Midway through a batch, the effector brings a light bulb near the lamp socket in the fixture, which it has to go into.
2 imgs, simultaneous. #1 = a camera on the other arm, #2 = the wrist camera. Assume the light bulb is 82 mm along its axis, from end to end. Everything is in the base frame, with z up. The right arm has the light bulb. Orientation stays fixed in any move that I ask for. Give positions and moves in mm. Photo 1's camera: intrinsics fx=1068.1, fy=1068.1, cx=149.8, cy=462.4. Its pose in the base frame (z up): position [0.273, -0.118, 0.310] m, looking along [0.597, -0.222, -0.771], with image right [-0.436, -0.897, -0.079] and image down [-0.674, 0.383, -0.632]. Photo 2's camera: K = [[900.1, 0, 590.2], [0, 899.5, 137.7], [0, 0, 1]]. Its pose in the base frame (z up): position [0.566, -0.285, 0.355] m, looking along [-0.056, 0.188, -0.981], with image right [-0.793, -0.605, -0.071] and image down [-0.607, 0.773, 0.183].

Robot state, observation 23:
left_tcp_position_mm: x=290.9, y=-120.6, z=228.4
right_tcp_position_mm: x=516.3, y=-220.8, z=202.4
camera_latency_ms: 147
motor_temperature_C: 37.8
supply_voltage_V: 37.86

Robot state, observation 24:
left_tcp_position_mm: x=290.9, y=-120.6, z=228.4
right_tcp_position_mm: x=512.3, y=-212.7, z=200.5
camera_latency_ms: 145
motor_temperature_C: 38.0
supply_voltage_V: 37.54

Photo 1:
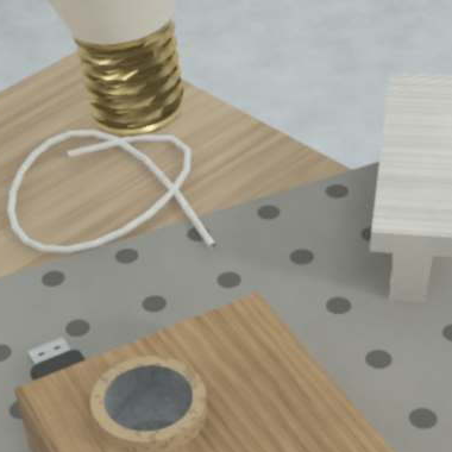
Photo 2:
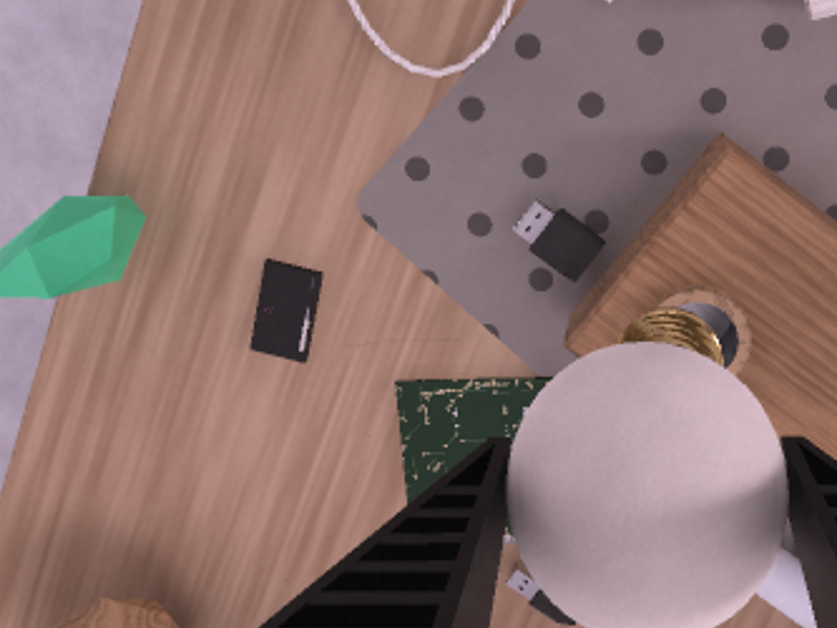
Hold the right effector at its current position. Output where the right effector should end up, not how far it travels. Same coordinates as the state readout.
x=512.3, y=-212.7, z=200.5
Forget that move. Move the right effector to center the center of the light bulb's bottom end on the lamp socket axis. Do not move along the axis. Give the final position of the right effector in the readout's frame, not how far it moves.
x=486.0, y=-195.7, z=200.5
